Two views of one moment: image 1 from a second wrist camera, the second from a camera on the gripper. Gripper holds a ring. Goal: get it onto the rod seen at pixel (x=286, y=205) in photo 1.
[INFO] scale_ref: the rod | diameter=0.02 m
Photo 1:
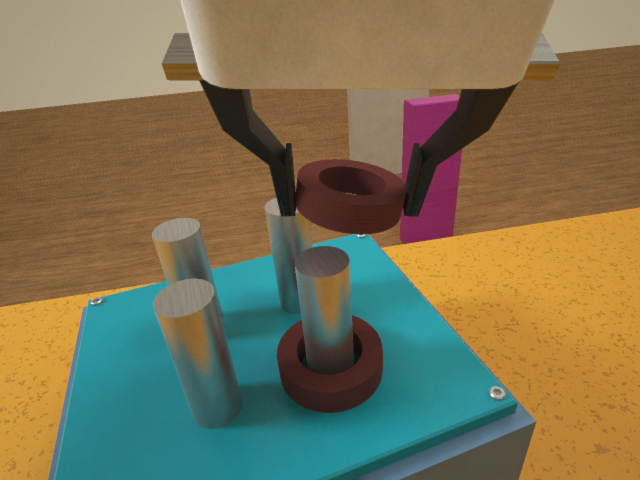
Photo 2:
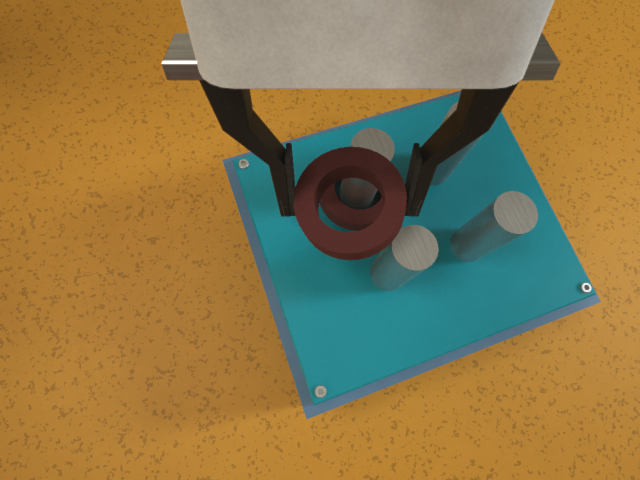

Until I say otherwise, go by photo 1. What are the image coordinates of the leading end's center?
x=347, y=207
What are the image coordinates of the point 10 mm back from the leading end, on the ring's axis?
x=351, y=185
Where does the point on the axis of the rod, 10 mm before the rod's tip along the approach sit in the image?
x=283, y=185
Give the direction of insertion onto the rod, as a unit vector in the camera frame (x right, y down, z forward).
[0.06, 0.85, 0.52]
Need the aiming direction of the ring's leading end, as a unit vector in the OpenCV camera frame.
[-0.12, 0.85, 0.51]
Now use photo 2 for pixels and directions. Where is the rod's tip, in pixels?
x=415, y=247
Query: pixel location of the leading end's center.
x=351, y=208
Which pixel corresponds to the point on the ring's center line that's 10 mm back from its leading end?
x=349, y=200
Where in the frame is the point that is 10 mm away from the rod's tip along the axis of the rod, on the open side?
x=421, y=241
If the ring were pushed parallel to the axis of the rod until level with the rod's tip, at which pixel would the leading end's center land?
x=349, y=212
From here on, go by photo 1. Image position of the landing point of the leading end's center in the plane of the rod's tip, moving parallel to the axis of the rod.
x=348, y=217
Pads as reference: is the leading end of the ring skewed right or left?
left
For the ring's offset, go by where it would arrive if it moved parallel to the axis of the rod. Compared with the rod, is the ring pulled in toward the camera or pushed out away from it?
Pulled in
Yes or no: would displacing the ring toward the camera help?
No
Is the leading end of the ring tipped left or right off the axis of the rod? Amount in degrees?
left, 11°
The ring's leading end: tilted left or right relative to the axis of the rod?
left
